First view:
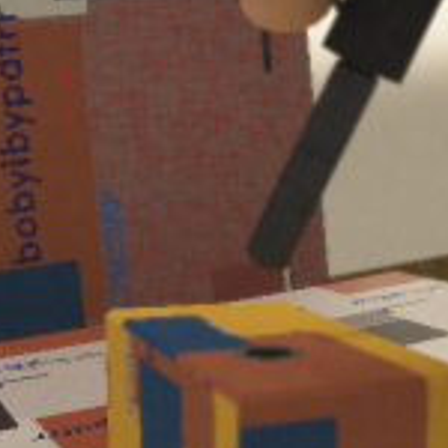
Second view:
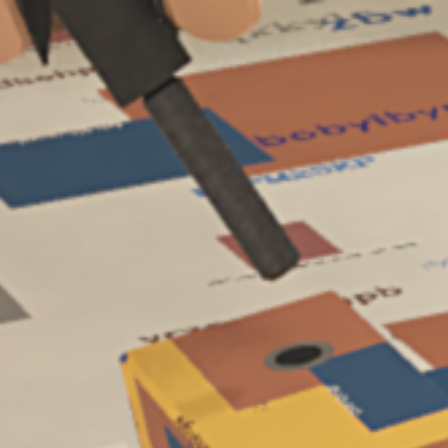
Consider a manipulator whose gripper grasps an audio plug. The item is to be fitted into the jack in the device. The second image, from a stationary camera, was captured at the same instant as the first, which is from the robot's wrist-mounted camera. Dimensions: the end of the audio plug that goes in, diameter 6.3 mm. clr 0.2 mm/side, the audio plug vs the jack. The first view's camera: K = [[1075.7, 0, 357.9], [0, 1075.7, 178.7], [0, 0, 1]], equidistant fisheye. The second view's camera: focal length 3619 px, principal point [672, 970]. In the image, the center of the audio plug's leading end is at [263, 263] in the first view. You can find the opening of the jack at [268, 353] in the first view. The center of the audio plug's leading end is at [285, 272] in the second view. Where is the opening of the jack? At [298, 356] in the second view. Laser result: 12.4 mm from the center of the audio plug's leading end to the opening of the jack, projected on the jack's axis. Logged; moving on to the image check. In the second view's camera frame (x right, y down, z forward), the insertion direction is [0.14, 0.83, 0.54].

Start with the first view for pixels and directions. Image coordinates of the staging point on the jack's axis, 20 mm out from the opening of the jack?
[269, 207]

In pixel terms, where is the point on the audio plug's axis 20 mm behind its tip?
[327, 132]

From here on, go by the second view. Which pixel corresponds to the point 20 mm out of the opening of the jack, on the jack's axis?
[269, 220]

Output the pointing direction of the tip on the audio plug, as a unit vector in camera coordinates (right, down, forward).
[0.54, 0.78, 0.31]

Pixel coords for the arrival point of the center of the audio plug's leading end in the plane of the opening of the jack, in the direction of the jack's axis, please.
[303, 356]

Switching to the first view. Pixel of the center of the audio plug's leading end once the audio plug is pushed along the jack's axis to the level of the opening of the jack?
[263, 352]

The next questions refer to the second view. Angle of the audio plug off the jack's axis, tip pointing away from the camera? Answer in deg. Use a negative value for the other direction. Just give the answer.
-14.4

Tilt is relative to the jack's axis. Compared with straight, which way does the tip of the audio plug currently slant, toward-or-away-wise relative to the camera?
Toward the camera

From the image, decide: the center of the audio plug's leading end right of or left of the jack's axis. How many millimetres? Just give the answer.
0.6 mm right

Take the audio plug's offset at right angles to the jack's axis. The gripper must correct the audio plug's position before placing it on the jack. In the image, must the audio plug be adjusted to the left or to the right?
To the left

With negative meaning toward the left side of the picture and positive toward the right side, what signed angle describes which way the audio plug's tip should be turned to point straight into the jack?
-22.6°

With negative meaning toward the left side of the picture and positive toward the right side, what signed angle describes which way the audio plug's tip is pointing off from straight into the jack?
+22.6°
